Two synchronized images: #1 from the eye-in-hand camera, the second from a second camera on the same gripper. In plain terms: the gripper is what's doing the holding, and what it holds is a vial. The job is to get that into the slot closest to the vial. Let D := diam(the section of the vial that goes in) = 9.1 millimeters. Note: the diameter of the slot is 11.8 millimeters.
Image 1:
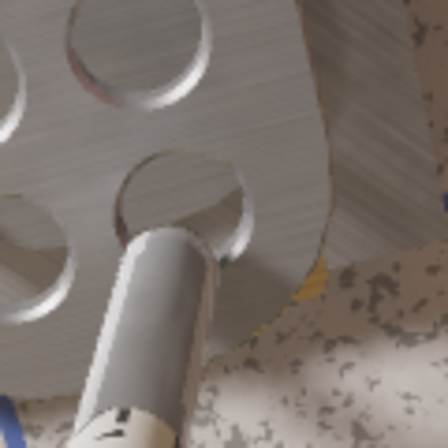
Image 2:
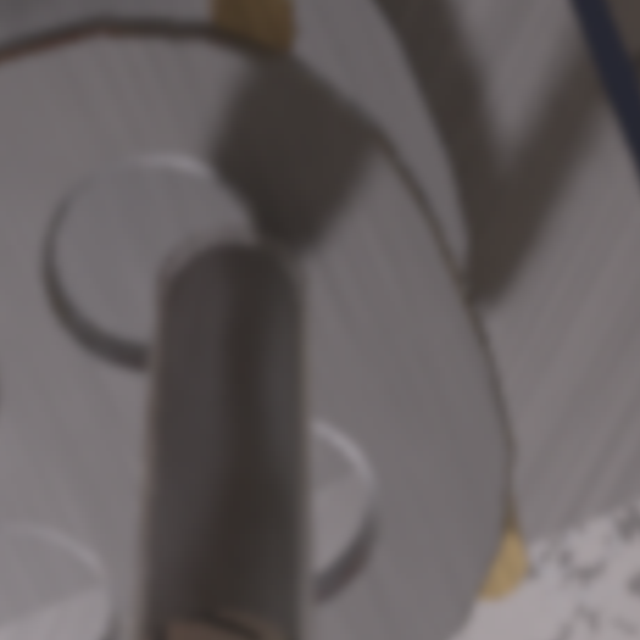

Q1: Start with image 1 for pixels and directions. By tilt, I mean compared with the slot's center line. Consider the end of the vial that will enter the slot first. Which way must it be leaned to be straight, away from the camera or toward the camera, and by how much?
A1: Toward the camera, 4°

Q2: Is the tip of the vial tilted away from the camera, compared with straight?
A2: Yes

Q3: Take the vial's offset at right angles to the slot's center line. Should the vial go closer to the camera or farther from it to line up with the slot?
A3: Closer

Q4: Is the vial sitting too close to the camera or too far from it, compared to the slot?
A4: Too far

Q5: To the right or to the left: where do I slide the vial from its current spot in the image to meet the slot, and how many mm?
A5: To the right, 1.7 mm

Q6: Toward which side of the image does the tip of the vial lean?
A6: Right

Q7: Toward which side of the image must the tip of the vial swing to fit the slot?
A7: Left
